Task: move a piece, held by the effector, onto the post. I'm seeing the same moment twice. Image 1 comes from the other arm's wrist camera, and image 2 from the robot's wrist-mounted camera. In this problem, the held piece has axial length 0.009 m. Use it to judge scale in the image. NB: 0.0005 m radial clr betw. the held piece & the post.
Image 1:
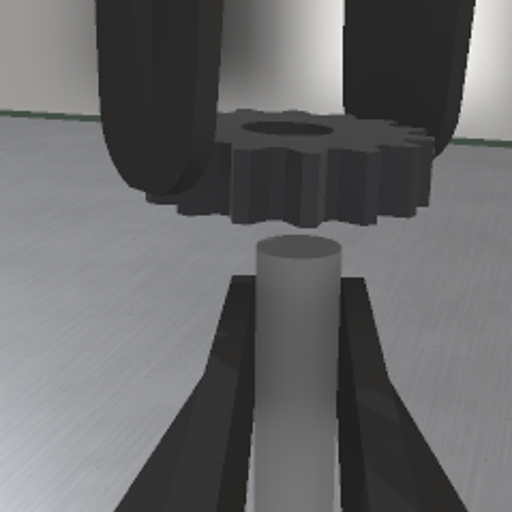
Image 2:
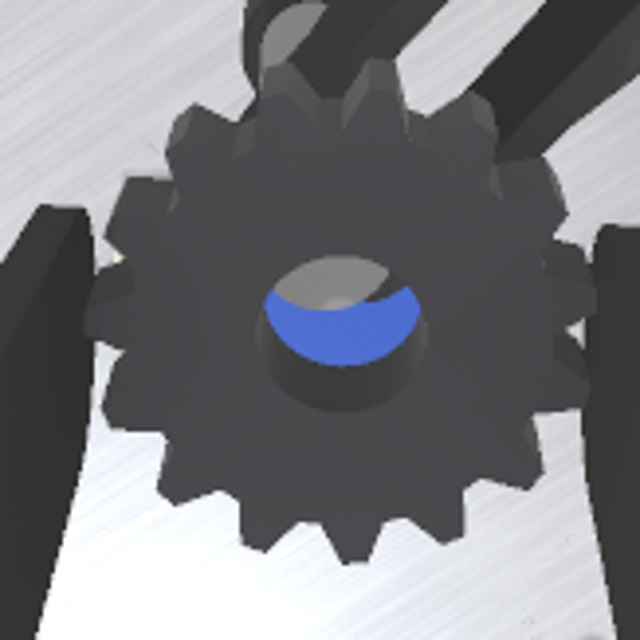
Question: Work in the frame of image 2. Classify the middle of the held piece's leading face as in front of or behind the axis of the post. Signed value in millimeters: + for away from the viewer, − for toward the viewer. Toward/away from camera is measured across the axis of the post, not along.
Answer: 2
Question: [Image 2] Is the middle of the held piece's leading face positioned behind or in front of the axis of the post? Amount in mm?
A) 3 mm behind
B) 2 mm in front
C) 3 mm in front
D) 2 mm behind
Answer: D
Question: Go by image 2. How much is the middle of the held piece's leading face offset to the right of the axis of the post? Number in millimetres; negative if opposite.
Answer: 1
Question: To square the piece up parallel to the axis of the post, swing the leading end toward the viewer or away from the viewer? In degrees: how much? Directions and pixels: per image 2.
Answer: 0°
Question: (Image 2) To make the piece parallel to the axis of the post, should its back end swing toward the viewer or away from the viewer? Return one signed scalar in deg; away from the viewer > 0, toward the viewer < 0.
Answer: 0
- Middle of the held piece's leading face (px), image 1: (285, 194)
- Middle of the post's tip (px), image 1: (298, 246)
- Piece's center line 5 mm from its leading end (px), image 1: (286, 156)
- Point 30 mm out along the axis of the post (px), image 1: (303, 11)
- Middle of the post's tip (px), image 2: (324, 244)
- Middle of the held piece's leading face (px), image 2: (343, 292)
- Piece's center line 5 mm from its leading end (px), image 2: (342, 317)
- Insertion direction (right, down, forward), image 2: [-0.04, -0.31, 0.95]
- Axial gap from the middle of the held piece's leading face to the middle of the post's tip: 7 mm
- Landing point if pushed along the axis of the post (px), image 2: (340, 262)
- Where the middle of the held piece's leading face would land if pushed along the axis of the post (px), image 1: (284, 245)
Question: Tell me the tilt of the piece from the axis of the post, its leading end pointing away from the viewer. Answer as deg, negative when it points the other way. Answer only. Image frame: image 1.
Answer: -2
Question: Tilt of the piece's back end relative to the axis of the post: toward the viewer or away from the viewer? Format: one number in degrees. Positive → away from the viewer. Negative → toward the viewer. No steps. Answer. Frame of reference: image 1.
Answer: 2
